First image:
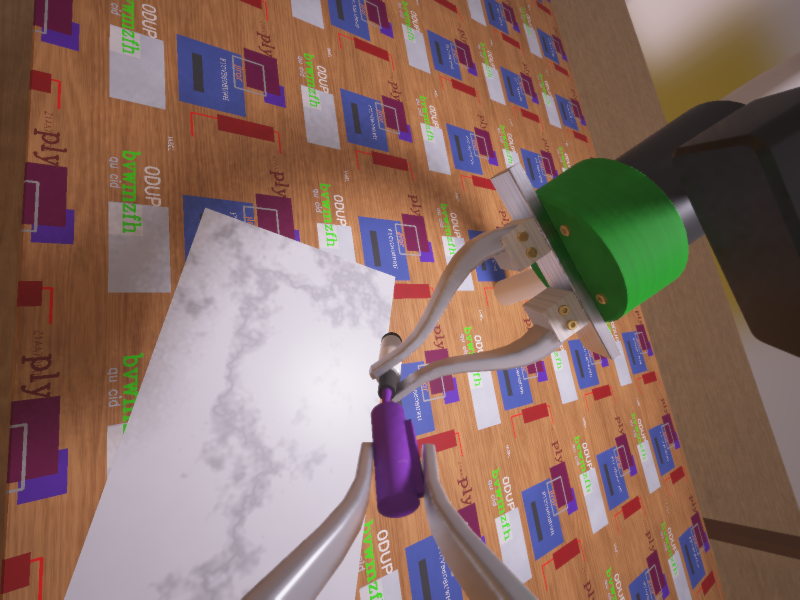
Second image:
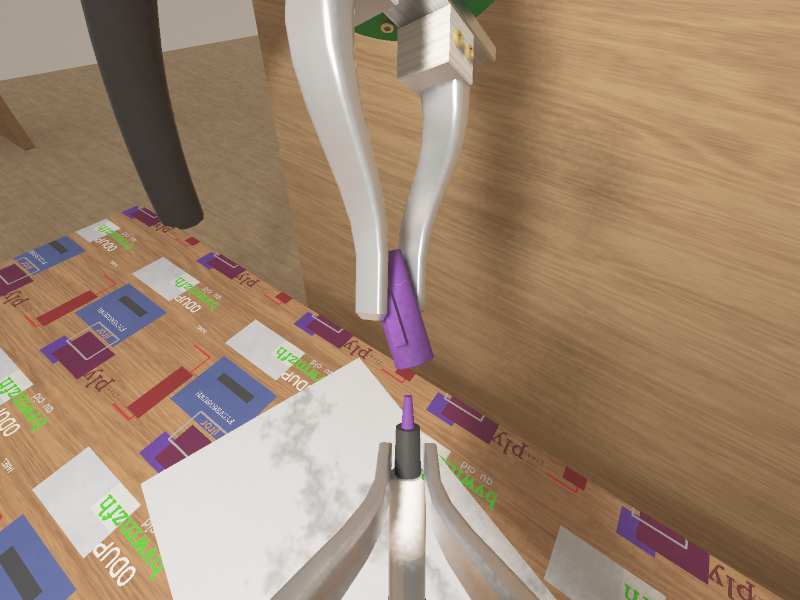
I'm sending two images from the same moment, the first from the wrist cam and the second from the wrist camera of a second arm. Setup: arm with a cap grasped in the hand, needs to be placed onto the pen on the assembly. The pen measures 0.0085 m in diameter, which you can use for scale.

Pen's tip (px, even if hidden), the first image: x=385, y=405
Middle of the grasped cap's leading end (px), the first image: x=387, y=413
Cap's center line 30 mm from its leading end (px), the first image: x=396, y=491
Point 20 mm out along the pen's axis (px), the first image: x=382, y=435
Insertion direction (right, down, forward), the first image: [0.01, -0.24, 0.97]
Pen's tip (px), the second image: x=408, y=396
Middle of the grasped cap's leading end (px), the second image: x=415, y=362
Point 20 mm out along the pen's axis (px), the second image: x=408, y=332
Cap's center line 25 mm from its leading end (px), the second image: x=390, y=284
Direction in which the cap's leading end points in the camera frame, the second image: [0.29, 0.96, 0.00]
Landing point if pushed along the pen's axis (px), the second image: x=414, y=399
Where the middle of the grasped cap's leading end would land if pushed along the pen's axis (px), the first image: x=388, y=397
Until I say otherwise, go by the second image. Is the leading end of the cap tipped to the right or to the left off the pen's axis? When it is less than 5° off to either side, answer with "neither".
Right
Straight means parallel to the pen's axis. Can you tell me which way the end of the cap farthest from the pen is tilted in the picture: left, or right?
Left
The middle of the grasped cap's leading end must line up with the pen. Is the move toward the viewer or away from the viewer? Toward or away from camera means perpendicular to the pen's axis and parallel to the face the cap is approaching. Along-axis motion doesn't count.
Away
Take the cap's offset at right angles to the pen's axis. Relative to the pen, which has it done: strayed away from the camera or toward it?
toward
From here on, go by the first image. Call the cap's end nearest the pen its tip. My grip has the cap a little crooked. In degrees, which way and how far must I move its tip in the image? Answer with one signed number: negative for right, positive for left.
-9°
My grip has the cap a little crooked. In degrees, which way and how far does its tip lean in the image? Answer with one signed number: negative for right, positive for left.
9°
